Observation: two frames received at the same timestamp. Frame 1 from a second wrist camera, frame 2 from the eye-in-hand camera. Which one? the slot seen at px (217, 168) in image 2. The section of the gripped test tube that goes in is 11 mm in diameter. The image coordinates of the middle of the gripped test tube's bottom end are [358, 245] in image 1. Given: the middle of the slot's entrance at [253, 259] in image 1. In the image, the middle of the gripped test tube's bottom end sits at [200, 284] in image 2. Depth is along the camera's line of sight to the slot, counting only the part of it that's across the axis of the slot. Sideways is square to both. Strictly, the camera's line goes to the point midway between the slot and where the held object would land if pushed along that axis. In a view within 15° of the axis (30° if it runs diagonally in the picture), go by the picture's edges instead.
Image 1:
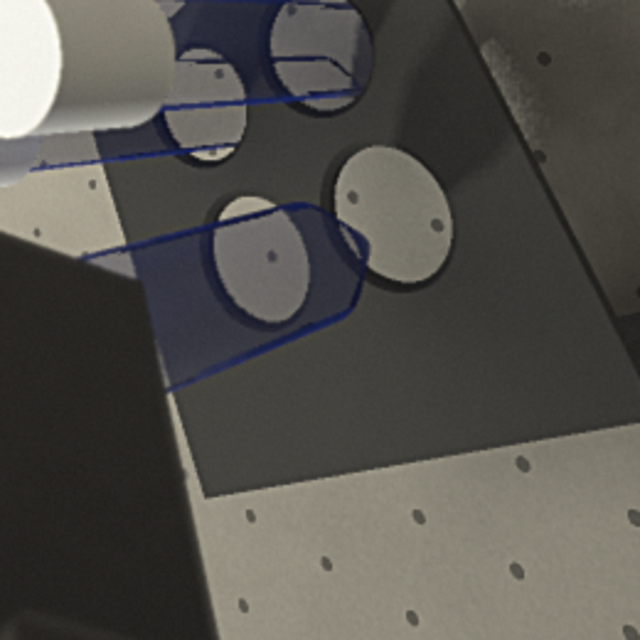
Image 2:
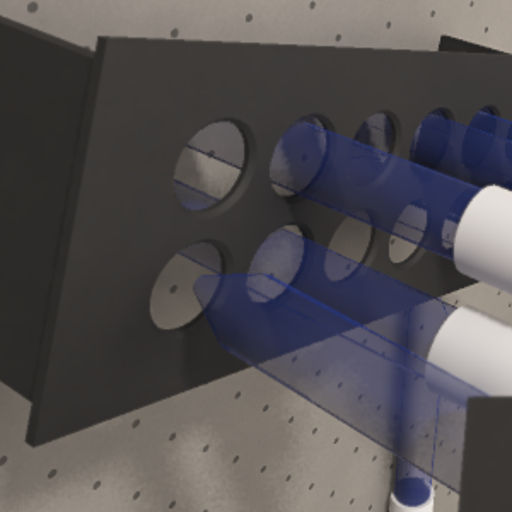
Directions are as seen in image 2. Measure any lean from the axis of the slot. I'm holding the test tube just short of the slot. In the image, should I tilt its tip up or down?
Down
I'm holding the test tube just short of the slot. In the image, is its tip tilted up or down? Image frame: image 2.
Up
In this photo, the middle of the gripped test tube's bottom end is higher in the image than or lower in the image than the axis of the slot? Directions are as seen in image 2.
lower
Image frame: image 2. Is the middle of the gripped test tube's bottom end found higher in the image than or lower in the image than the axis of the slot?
lower
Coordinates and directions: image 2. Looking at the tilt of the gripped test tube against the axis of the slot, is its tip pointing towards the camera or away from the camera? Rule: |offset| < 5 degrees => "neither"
neither
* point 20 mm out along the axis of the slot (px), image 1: [142, 286]
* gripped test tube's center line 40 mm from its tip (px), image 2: [420, 412]
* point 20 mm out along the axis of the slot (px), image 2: [322, 214]
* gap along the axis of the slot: 3.4 mm
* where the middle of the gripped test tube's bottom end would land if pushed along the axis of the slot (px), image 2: [184, 275]
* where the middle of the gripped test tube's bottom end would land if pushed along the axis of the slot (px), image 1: [374, 241]
